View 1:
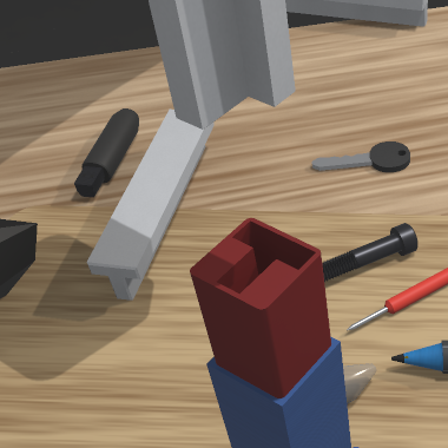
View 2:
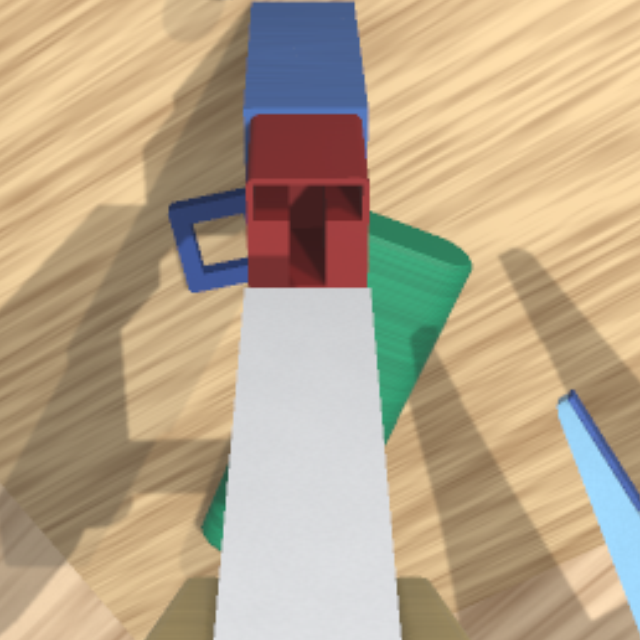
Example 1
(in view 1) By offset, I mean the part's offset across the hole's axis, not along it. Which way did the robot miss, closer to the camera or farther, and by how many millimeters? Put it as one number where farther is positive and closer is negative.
+1 mm
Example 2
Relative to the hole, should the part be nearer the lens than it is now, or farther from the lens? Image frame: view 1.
Nearer
